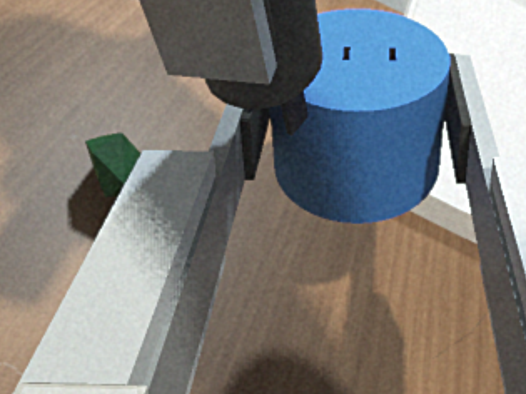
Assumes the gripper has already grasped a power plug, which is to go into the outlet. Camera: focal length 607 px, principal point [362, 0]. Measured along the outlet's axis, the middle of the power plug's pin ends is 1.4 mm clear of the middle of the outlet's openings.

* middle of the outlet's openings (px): [369, 53]
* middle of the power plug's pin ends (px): [276, 115]
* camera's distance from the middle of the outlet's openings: 16.8 cm
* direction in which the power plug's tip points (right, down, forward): [0.06, 0.76, 0.64]
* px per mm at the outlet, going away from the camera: 2.0
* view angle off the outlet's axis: 57°
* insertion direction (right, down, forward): [-0.01, 0.88, 0.47]
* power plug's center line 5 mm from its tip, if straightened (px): [275, 97]
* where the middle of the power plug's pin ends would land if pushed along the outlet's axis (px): [276, 119]
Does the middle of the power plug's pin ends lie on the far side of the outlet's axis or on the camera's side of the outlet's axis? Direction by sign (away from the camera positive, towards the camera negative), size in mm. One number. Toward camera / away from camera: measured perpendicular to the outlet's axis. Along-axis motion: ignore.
-27
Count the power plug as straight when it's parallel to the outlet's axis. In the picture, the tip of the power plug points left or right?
right
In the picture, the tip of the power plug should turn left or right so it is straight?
left
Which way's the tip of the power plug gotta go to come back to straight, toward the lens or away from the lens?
Toward
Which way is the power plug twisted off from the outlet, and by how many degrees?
Clockwise, 32°
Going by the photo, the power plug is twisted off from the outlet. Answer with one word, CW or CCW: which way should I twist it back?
CCW
